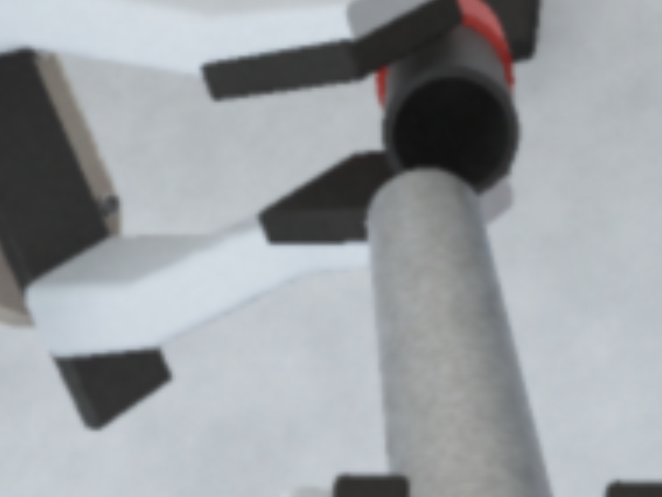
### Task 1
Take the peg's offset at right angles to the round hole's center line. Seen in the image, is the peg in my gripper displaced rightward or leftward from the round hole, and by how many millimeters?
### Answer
Leftward, 4.1 mm
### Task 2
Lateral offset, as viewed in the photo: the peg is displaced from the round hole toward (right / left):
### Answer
Left
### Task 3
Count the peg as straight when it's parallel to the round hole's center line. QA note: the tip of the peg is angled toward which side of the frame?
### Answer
Left
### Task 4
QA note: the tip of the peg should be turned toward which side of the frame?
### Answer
Right
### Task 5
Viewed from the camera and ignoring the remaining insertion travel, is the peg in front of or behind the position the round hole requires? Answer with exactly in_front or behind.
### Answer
behind
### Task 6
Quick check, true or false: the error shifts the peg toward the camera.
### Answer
False
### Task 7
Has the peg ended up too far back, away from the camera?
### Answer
Yes
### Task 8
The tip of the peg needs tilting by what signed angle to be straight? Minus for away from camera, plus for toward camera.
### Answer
-8°
